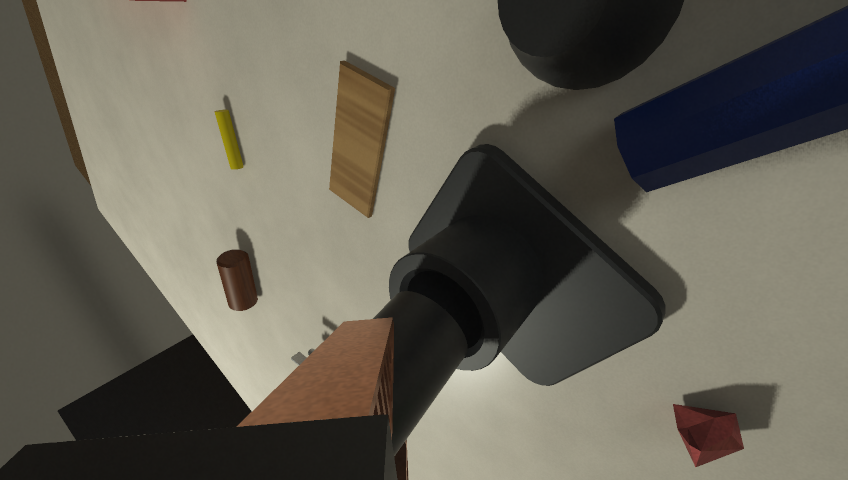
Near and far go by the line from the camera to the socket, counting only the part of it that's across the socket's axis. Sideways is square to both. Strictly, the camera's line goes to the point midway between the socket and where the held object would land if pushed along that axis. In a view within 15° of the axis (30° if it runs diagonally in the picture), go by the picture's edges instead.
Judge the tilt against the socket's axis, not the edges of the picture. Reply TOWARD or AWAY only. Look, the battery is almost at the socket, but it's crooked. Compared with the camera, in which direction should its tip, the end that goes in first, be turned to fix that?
AWAY
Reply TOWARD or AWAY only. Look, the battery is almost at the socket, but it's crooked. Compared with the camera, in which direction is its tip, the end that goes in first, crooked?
TOWARD
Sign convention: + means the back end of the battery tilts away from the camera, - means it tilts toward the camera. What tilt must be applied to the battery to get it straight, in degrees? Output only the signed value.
-8
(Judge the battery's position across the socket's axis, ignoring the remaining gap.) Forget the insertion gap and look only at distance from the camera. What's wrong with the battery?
Too far from the camera.
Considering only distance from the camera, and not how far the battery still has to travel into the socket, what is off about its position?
It is too far from the camera
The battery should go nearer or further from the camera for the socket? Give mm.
Nearer, 2 mm.
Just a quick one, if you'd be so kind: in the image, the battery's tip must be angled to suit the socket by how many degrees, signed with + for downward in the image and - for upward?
+6°
